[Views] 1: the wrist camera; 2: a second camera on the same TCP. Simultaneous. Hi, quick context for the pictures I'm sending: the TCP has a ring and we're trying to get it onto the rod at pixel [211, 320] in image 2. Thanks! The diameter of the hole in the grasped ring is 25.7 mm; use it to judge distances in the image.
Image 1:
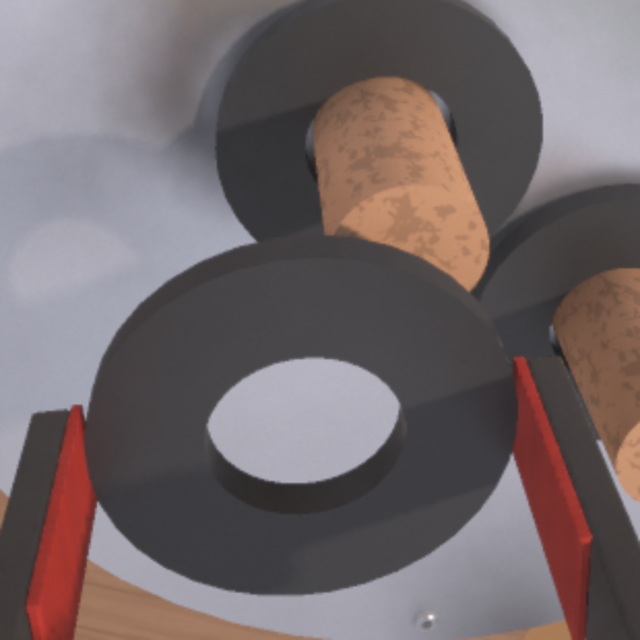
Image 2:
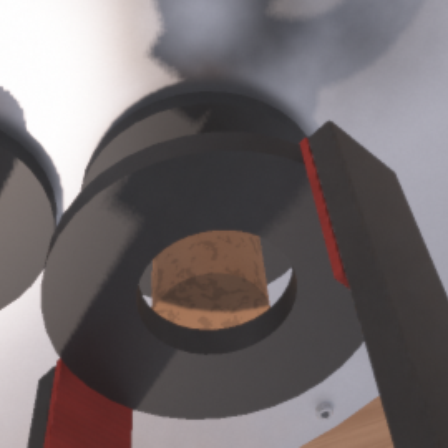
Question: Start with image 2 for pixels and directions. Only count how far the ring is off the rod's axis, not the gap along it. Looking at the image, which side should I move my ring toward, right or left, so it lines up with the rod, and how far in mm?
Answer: Left, 1.4 mm

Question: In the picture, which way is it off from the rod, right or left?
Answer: right

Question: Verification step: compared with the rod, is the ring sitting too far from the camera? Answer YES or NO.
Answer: NO

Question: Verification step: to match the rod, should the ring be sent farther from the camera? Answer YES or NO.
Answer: YES
